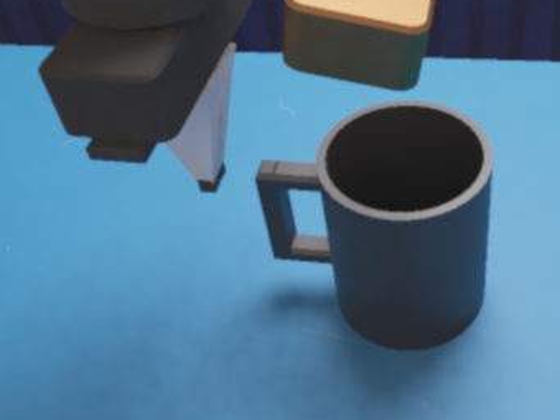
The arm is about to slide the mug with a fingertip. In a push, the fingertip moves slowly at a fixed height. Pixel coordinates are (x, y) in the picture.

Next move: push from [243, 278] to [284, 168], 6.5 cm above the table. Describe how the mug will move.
It slides, and turns clockwise by about 20° (seen from above).
